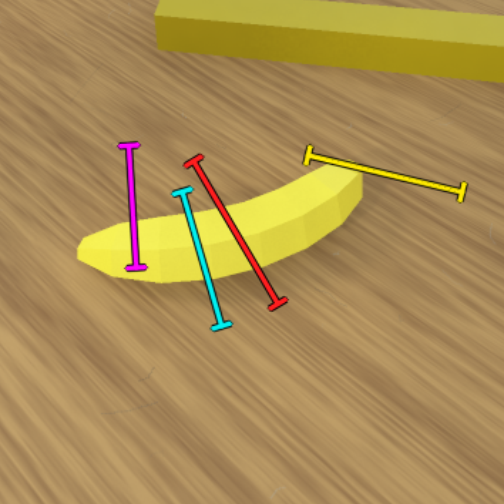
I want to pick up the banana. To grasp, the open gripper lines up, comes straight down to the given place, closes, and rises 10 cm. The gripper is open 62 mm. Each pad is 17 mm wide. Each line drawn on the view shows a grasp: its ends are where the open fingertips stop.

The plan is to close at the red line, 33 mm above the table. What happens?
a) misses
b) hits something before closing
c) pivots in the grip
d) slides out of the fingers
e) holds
a
